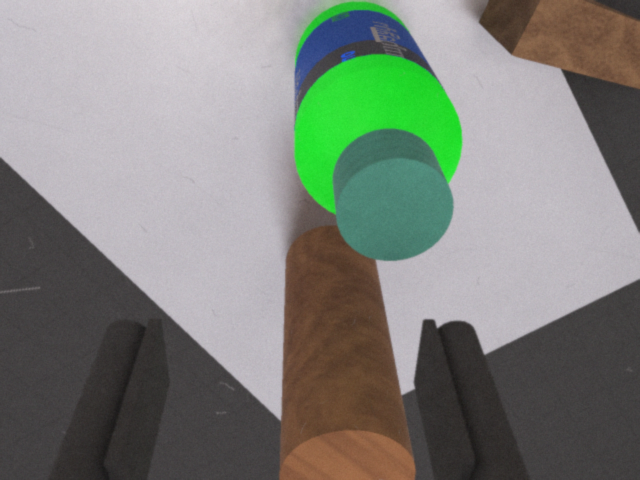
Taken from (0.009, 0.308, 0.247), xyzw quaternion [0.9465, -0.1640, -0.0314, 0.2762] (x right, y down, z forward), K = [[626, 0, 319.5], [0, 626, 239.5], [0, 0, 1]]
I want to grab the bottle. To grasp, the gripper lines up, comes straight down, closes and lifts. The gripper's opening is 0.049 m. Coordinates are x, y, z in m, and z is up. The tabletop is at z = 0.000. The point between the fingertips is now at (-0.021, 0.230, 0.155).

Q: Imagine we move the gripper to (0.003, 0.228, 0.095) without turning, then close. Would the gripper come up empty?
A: No

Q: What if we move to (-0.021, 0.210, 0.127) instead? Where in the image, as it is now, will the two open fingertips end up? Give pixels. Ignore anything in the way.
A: (221, 328) and (418, 329)
